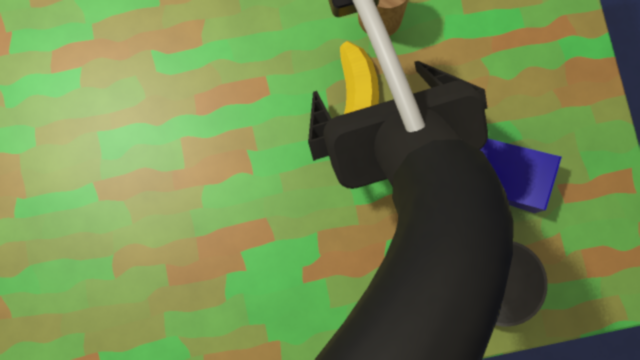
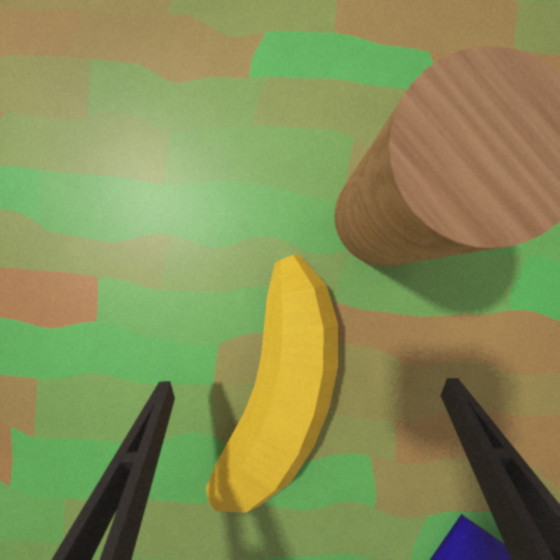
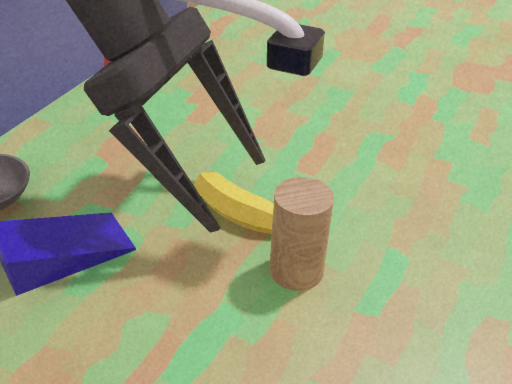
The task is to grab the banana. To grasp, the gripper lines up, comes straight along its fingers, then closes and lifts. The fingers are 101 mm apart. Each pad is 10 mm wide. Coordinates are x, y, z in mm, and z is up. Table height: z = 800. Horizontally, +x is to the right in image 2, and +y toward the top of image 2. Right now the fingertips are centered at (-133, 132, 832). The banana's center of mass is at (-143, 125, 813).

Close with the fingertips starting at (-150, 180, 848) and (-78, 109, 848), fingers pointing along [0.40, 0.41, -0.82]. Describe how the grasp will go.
The fingers miss it, and close on air.
